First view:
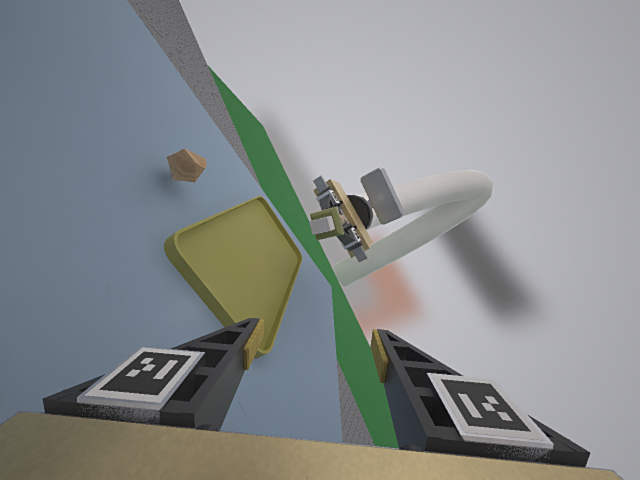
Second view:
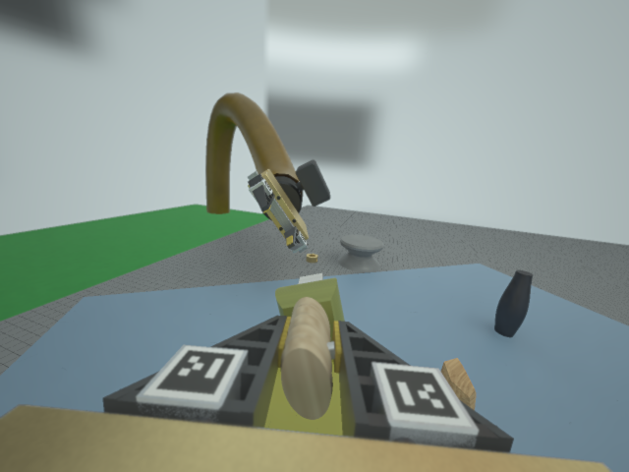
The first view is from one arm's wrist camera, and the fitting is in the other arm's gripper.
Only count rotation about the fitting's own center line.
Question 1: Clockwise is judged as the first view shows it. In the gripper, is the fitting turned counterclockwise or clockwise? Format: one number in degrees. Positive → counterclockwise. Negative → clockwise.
-16
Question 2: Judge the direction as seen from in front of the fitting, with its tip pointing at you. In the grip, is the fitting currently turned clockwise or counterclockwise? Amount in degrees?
clockwise, 16 deg
